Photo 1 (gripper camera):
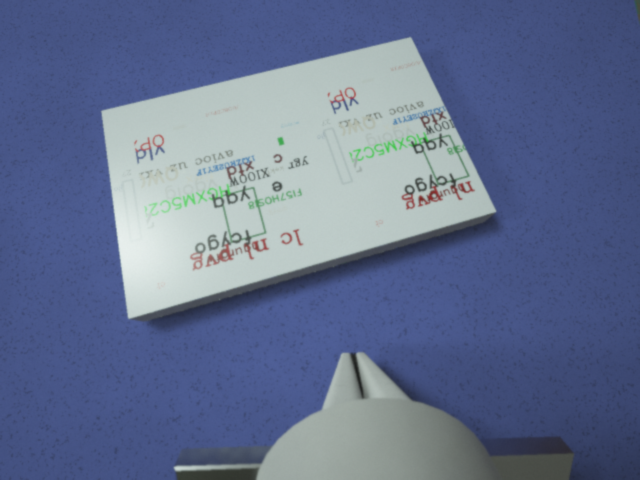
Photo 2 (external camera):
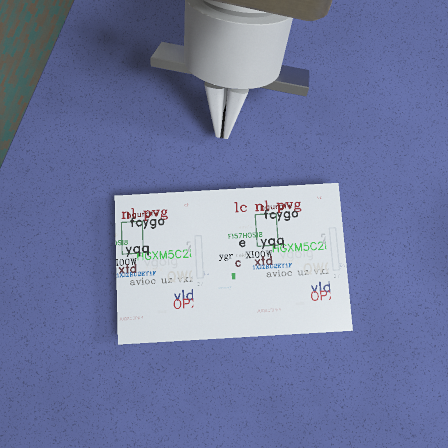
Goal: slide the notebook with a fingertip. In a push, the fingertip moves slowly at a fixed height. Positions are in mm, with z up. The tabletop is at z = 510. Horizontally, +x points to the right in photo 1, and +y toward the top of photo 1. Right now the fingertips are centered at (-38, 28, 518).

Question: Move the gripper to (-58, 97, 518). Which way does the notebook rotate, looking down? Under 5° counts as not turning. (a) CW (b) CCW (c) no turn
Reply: c

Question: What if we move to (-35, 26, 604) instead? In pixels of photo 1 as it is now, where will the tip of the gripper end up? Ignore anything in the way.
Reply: (435, 413)

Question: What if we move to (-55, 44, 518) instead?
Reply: (307, 325)

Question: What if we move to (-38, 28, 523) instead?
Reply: (354, 372)
